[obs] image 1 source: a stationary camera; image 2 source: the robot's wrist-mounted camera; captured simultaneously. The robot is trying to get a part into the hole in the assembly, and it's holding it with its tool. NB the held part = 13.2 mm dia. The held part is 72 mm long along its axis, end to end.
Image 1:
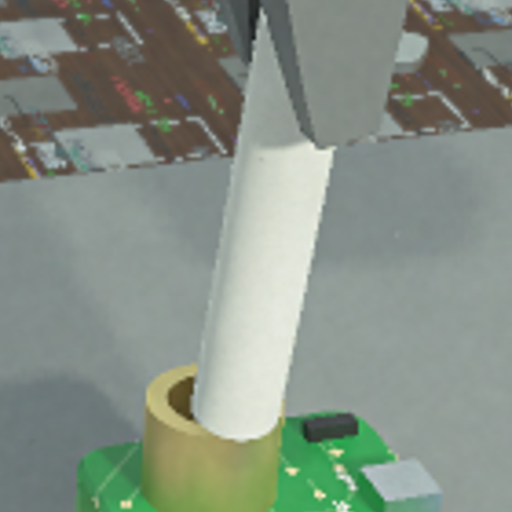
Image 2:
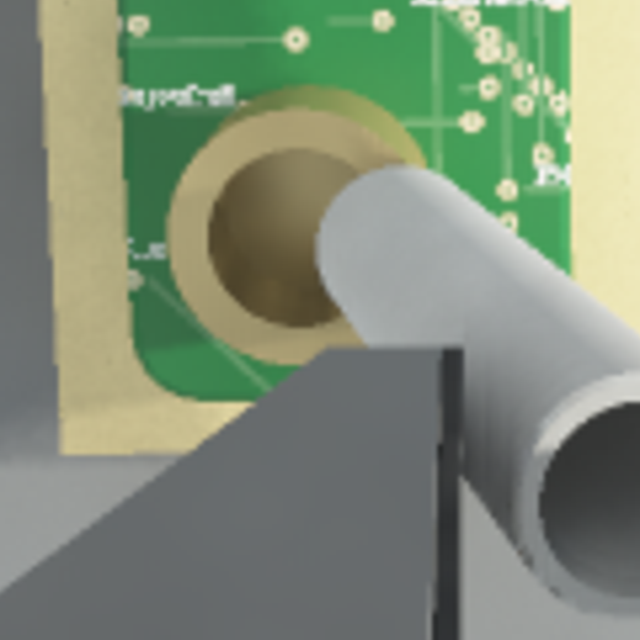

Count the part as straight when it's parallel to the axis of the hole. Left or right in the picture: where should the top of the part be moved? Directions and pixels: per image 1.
Left

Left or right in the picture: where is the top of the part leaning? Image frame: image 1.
Right

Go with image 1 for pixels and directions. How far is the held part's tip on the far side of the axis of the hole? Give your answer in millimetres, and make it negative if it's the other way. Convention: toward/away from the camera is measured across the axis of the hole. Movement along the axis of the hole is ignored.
-8

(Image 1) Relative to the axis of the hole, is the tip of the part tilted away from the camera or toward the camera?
away

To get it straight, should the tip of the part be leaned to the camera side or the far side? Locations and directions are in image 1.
Lean it 10° to the camera side.

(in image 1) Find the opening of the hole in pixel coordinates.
(215, 399)

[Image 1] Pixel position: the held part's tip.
(235, 409)

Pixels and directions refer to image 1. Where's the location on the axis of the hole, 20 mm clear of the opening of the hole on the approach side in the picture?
(223, 286)

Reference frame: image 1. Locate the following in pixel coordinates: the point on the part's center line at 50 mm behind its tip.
(285, 145)

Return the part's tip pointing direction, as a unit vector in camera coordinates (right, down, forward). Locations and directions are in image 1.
[-0.08, 0.75, 0.65]

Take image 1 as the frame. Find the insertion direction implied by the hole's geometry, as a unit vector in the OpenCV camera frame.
[-0.03, 0.87, 0.50]

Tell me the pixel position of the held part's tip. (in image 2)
(399, 248)

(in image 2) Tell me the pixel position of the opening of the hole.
(299, 238)

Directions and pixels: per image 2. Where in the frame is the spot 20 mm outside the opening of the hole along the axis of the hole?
(280, 287)

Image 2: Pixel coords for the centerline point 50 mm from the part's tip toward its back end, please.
(541, 397)

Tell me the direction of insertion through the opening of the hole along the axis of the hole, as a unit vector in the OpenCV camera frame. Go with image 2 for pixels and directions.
[0.01, -0.18, 0.98]

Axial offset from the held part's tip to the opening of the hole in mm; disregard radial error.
3 mm

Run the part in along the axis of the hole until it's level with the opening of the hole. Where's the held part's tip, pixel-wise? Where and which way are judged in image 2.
(400, 240)

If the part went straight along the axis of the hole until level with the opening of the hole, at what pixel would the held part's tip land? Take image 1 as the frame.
(233, 428)

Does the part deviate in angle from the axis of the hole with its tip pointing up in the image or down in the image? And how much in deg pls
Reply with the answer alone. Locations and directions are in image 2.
0°

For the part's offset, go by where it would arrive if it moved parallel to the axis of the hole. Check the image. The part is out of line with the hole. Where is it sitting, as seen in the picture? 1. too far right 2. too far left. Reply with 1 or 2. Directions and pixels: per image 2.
1

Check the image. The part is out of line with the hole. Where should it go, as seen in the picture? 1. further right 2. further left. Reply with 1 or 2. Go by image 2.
2
